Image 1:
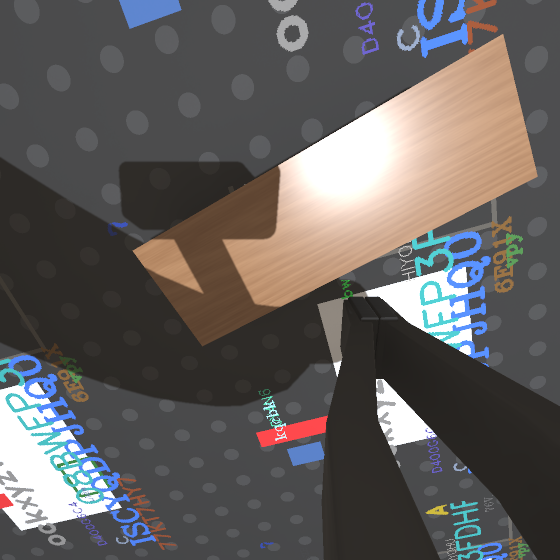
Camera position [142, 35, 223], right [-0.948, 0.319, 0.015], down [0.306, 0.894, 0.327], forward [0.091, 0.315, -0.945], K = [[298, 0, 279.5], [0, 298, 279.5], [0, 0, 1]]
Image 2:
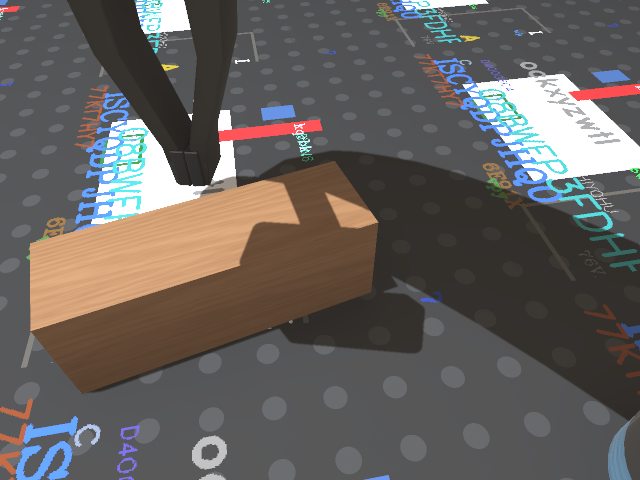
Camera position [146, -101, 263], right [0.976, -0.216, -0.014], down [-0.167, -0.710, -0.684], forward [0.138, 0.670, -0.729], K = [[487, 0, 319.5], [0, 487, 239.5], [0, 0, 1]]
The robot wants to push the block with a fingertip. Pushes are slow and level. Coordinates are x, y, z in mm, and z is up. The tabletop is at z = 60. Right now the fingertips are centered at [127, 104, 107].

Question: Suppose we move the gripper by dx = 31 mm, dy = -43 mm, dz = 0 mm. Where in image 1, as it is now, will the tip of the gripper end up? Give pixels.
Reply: [261, 255]

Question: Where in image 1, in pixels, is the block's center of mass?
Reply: [319, 207]

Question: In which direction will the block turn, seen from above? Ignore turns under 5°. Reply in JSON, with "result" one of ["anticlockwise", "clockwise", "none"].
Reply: {"result": "clockwise"}

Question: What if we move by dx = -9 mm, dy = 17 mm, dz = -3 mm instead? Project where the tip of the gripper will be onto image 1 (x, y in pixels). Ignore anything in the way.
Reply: [386, 346]

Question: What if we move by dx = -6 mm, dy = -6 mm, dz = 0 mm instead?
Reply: [372, 307]
